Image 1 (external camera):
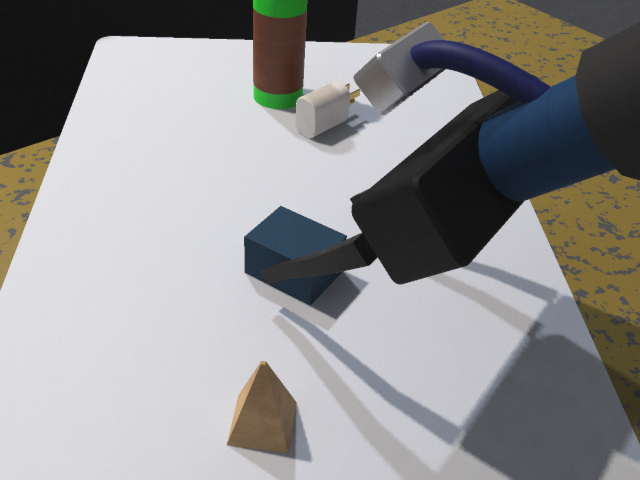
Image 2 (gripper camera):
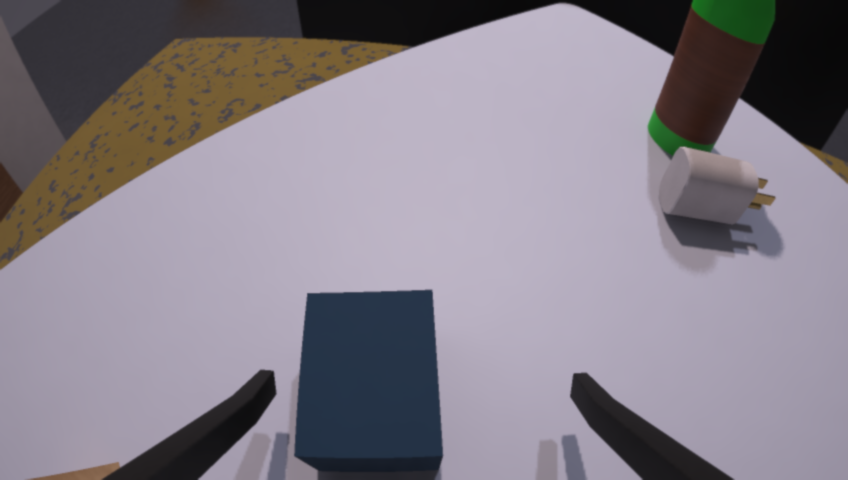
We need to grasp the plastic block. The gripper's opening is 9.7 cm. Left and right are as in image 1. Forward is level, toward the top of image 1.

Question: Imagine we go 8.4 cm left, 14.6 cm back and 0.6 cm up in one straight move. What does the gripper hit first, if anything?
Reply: The plastic block
